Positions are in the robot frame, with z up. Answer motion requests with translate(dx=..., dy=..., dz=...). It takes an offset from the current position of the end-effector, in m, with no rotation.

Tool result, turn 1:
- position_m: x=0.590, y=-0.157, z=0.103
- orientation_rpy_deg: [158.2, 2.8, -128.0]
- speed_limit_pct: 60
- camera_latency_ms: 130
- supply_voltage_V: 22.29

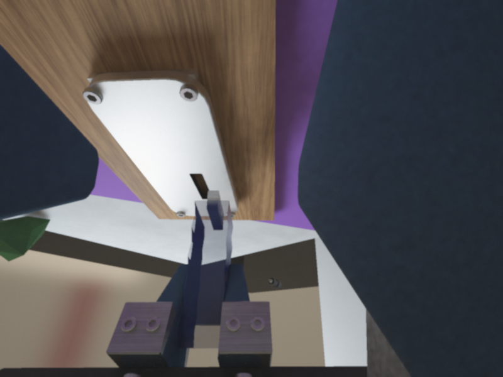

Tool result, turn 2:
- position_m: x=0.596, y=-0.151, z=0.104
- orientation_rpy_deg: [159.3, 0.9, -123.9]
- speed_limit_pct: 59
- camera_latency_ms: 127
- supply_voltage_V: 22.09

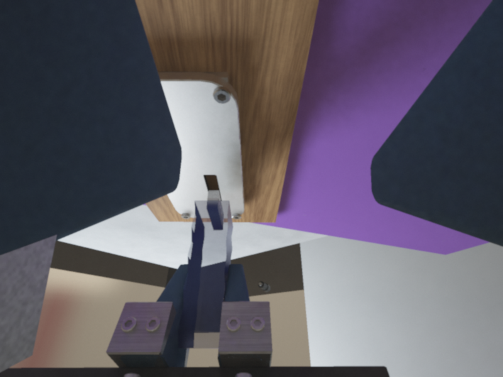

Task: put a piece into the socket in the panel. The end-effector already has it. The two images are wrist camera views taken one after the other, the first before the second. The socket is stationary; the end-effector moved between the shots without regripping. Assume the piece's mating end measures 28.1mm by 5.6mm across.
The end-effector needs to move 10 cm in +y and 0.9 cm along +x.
translate(dx=0.009, dy=0.100, dz=0.000)
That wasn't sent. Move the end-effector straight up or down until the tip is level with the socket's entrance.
translate(dx=0.000, dy=0.000, dz=-0.009)
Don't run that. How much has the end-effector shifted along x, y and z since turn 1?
x=0.006, y=0.006, z=0.001
